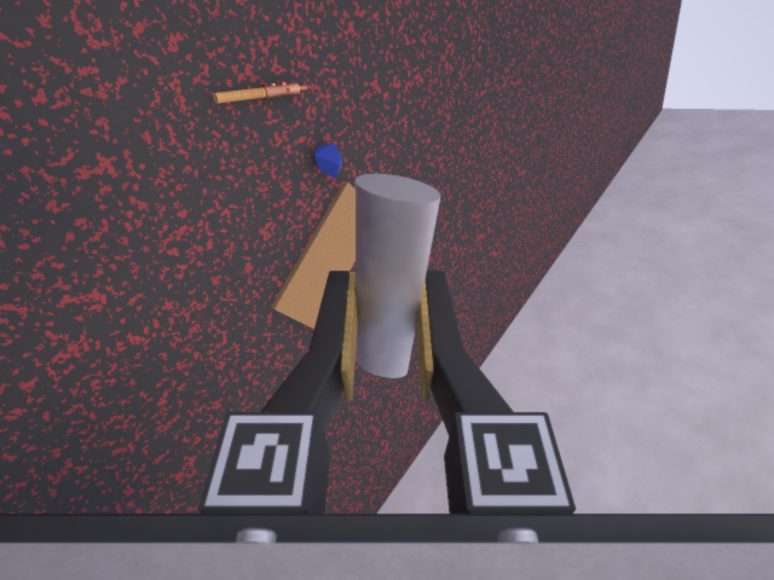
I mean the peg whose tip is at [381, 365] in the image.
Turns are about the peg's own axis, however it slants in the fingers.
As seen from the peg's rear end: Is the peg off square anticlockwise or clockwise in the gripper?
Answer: clockwise
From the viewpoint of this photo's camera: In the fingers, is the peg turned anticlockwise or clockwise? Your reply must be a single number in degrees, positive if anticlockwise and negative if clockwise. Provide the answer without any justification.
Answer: -16
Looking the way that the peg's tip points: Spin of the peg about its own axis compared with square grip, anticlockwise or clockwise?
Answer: clockwise
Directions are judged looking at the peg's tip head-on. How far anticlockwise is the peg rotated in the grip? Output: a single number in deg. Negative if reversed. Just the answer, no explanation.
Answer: 16
